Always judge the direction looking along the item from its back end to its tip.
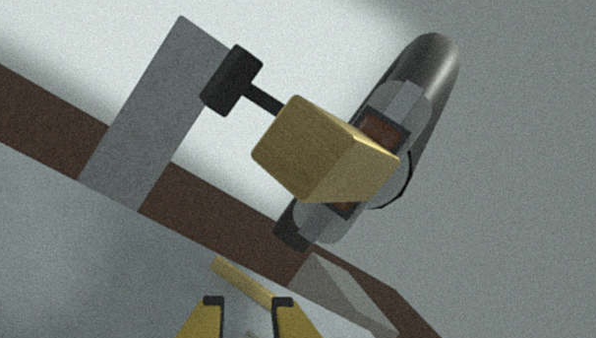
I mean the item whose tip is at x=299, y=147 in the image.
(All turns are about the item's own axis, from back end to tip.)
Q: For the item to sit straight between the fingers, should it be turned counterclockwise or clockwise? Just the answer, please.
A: clockwise
